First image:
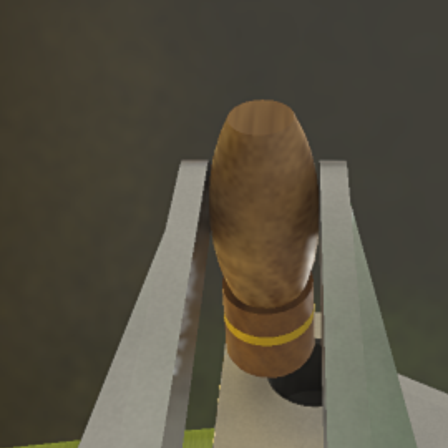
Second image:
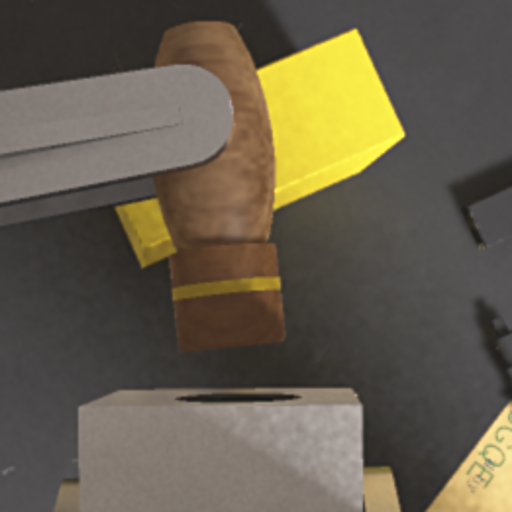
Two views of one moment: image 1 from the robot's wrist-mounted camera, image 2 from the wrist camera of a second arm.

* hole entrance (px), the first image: [314, 370]
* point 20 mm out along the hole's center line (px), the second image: [237, 271]
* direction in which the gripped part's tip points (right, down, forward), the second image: [0.11, 0.99, -0.07]
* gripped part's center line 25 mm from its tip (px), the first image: [266, 245]
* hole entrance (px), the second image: [238, 397]

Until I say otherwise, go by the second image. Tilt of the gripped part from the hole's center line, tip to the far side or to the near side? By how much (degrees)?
2° to the near side
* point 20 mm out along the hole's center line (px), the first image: [315, 288]
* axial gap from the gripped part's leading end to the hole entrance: 8 mm
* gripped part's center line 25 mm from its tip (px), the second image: [217, 199]
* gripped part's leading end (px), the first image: [270, 344]
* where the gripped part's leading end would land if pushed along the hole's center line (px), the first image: [270, 375]

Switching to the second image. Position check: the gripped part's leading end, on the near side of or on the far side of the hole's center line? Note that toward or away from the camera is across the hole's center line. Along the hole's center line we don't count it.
far side

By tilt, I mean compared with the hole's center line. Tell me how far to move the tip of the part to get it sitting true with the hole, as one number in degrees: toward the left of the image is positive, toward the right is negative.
5°

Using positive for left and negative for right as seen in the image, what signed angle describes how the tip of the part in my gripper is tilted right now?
-5°
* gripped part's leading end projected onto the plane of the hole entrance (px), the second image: [232, 393]
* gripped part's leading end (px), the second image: [232, 346]

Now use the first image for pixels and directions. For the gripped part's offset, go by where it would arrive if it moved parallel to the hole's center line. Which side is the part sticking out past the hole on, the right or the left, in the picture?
left

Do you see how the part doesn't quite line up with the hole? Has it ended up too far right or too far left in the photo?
It's ended up too far left.

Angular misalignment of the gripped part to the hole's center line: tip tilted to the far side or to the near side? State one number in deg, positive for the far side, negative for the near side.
5
